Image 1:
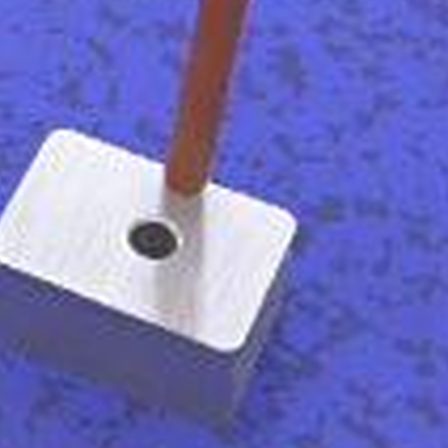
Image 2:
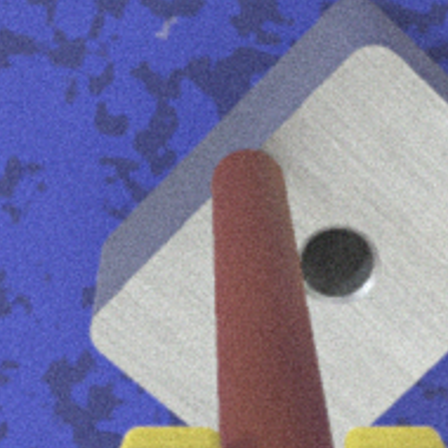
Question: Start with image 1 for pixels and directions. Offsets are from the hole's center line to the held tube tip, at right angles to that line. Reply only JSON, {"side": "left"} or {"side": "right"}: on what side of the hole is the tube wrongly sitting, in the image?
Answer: {"side": "right"}
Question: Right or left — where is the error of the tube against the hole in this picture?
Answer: Right
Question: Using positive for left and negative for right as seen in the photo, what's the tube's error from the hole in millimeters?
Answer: -4.4 mm
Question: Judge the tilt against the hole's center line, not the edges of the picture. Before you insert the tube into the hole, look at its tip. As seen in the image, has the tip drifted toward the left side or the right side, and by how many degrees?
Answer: The left side, 3 degrees
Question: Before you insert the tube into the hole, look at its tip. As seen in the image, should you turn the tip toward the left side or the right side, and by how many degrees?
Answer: The right side, 3 degrees
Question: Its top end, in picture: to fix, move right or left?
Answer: left
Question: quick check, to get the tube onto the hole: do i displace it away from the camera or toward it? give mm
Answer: toward the camera, 14.6 mm
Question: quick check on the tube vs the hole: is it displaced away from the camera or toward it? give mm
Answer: away from the camera, 14.6 mm
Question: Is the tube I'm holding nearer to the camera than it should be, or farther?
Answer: It's farther than it should be.
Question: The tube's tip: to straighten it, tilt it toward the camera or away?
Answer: Away, by 2°.
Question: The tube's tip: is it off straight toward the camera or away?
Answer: Toward, by 2°.
